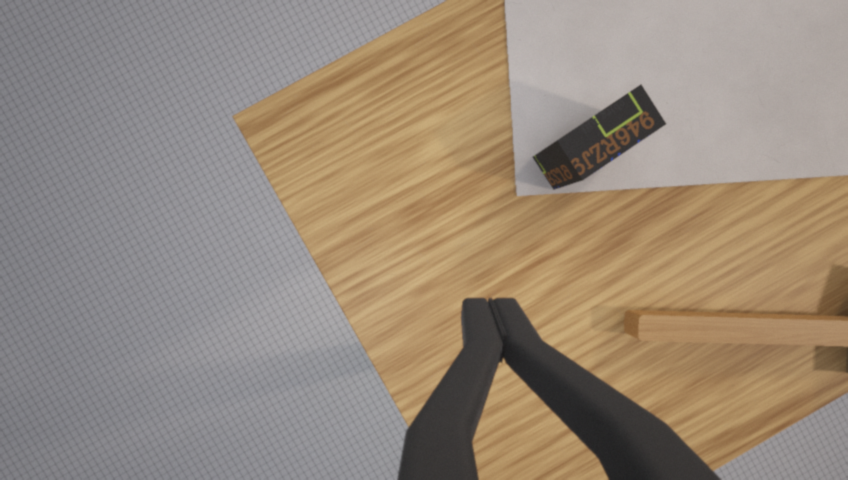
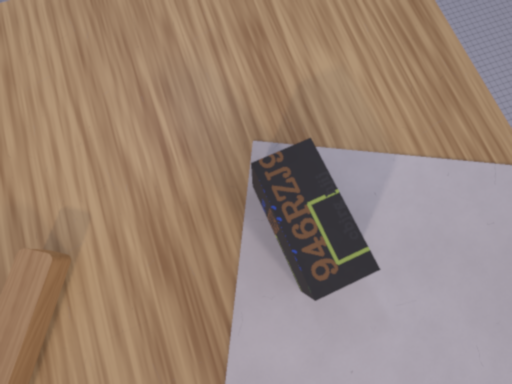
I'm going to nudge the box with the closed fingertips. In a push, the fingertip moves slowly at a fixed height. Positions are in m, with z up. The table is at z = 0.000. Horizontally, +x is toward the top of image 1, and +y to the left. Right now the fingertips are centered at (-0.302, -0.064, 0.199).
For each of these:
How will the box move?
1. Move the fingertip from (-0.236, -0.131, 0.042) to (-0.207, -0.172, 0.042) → It slides along with almost no turn.
